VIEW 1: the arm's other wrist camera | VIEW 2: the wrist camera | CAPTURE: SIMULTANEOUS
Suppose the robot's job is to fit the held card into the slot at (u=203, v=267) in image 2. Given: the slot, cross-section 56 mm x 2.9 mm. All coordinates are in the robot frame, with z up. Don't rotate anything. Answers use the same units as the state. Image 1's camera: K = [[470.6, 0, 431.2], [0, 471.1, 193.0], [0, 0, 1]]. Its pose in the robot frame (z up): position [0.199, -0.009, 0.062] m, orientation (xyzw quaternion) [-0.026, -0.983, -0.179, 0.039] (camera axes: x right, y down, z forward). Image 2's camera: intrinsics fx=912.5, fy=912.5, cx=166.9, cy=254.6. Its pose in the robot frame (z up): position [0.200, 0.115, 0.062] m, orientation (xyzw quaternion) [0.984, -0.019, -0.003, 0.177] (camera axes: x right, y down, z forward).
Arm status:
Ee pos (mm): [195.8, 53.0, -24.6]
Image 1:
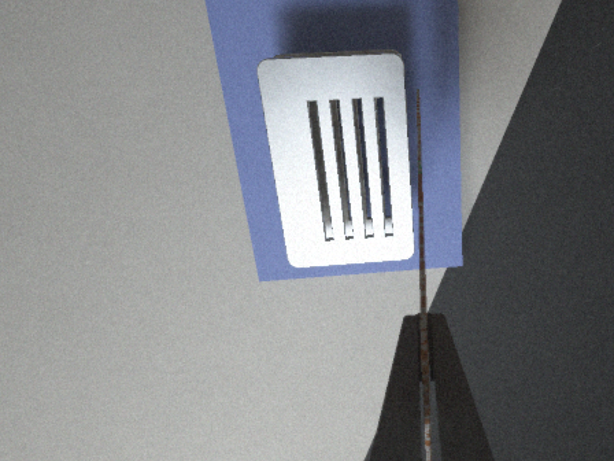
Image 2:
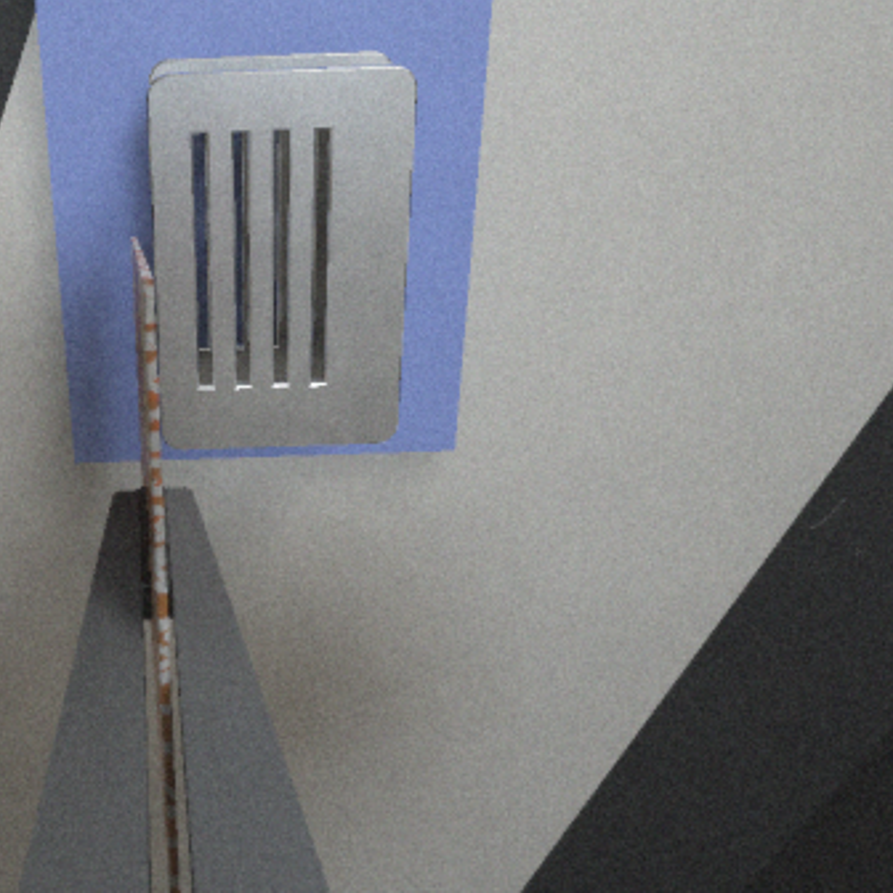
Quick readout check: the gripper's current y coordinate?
53.0 mm
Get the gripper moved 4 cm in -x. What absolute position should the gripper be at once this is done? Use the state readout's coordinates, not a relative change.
[155.8, 53.0, -24.6]
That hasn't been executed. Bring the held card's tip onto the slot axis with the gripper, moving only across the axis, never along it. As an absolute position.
[208.5, 63.4, -24.6]
